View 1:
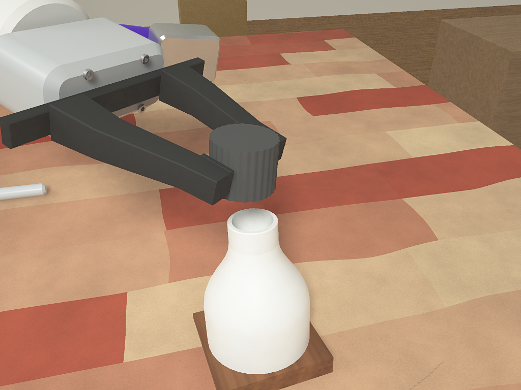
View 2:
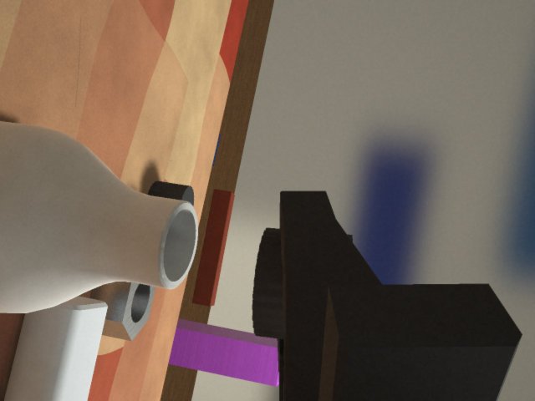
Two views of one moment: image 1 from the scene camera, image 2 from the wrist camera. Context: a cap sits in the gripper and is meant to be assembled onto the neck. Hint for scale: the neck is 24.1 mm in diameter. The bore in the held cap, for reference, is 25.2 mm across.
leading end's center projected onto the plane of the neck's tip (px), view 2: [186, 266]
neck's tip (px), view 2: [180, 245]
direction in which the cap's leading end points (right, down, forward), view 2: [-0.99, -0.07, 0.15]
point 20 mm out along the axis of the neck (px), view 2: [251, 257]
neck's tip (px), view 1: [252, 220]
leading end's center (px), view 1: [242, 185]
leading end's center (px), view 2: [262, 280]
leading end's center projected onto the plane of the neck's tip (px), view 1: [245, 229]
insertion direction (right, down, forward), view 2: [-0.96, -0.14, 0.24]
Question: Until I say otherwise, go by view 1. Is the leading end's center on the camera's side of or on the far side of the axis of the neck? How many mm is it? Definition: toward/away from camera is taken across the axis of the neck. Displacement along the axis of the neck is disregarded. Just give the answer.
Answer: camera's side, 7.8 mm
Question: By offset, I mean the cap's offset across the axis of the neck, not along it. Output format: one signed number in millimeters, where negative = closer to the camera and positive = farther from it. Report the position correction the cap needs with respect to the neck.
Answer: 7.8
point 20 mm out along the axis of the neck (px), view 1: [250, 182]
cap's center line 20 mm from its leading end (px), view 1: [244, 143]
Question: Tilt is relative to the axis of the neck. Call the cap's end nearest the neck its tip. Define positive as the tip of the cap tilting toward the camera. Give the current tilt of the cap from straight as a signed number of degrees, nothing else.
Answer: -3.0
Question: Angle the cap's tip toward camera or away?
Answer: toward
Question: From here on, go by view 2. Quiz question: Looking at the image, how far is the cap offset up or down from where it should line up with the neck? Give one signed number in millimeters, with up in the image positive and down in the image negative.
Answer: -5.5 mm
